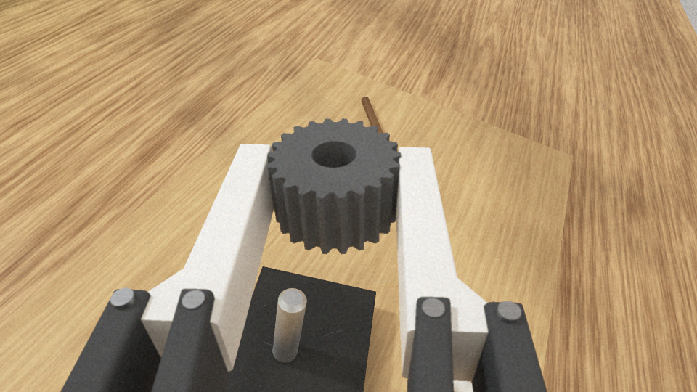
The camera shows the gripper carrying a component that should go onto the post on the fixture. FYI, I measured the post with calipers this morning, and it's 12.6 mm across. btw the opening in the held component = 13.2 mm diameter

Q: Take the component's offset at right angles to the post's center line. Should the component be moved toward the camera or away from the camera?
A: away from the camera
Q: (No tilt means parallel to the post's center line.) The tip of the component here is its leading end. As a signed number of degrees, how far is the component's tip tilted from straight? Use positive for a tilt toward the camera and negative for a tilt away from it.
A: +2°
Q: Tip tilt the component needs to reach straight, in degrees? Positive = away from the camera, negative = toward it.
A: +2°
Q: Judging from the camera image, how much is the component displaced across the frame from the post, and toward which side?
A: 10.2 mm toward the right
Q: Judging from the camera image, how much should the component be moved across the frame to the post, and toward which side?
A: 10.2 mm toward the left
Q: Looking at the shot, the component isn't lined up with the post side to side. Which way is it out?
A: Right
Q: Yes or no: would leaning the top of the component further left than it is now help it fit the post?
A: no
